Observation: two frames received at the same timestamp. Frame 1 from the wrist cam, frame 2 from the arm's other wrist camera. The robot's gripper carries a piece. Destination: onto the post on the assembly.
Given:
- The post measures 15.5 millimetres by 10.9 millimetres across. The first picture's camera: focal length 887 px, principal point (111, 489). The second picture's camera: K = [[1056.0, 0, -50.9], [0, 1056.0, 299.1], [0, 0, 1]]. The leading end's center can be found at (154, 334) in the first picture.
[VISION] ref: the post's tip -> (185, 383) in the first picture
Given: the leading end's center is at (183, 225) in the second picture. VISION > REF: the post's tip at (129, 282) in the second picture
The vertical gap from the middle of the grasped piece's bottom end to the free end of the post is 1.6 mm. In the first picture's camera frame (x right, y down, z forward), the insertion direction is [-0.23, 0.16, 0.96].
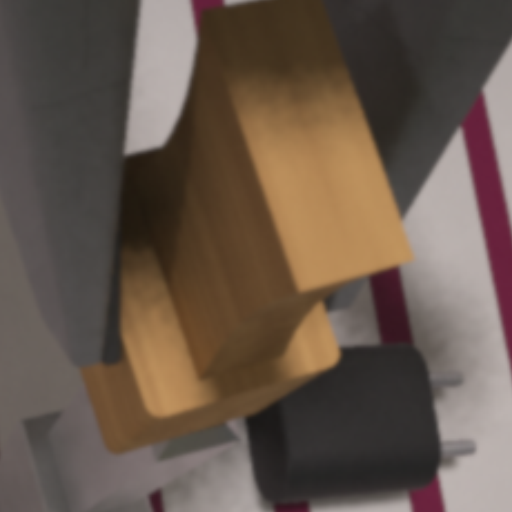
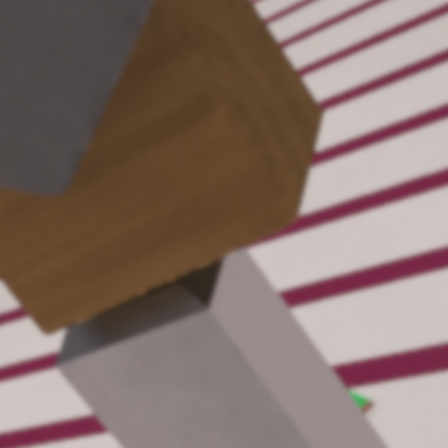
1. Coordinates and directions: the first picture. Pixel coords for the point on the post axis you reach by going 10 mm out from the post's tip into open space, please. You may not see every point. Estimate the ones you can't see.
(214, 356)
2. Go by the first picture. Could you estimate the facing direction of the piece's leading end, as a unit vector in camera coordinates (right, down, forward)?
[-0.18, 0.12, 0.98]
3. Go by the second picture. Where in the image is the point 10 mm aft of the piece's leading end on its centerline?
(114, 129)
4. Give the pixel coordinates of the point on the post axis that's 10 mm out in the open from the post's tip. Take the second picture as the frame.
(61, 192)
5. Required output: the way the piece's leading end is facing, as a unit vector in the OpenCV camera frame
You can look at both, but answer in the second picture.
[0.61, 0.75, 0.25]
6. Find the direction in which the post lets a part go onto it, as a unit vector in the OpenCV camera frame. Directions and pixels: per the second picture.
[0.61, 0.73, 0.31]
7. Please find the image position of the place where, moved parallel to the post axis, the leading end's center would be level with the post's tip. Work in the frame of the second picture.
(194, 240)
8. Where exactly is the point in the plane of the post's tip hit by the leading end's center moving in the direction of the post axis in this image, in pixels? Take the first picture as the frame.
(150, 339)
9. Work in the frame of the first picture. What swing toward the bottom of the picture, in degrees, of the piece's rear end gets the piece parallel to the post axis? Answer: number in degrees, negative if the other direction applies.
-2
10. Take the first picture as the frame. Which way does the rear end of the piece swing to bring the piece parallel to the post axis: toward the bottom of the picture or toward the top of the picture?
Up
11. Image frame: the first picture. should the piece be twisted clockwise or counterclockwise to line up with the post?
clockwise
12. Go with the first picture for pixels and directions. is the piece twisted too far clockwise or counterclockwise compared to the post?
counterclockwise
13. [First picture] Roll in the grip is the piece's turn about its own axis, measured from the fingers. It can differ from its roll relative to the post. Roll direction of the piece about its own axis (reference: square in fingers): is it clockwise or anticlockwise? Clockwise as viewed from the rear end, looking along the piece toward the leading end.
Anticlockwise
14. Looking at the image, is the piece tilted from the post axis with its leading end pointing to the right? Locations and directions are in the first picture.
Yes
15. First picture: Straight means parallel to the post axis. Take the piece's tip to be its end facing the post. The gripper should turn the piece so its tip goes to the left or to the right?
So the tip goes to the left.
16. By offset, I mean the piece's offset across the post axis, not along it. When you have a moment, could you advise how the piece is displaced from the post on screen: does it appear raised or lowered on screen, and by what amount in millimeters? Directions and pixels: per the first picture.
Raised, 5 mm
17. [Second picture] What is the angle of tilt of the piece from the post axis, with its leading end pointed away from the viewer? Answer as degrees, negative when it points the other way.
-4
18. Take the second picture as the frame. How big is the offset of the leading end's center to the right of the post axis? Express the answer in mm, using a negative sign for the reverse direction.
6
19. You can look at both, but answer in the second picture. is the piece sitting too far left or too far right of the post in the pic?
too far right
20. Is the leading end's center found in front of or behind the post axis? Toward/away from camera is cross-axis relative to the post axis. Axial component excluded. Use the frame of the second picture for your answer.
In front
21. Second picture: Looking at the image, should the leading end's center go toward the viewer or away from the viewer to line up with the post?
Away
